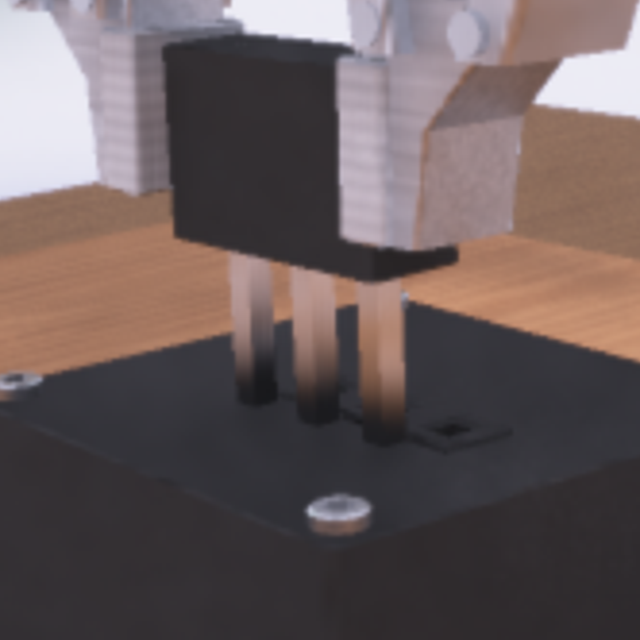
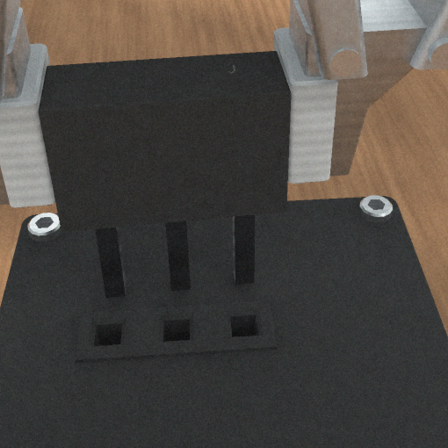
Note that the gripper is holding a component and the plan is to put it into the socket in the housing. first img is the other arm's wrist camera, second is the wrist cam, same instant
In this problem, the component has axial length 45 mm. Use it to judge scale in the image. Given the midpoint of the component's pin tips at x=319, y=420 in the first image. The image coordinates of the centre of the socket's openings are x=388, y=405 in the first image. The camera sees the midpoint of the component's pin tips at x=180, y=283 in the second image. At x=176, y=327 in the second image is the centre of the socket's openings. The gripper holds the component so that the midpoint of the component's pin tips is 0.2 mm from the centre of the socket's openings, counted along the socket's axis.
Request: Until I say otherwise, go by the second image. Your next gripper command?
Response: Turn the component 3° clockwise, as seen from its rear end. Shift the component 1.4 mm left and 10.2 mm towards the camera. Then slide it straight in.
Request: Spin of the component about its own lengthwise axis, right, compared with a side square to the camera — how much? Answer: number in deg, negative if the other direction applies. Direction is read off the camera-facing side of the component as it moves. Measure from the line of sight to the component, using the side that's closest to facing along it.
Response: 0
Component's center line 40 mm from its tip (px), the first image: x=303, y=92
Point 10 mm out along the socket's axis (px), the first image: x=385, y=327
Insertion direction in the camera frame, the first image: [0.04, 0.97, 0.26]
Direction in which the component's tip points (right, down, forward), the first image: [0.04, 0.97, 0.26]
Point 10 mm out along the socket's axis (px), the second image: x=173, y=287
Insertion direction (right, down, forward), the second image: [0.00, 0.83, 0.55]
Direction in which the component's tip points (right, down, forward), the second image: [0.00, 0.83, 0.55]
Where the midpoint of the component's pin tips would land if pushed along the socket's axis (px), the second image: x=180, y=283
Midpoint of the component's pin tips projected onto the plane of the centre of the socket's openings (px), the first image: x=319, y=422
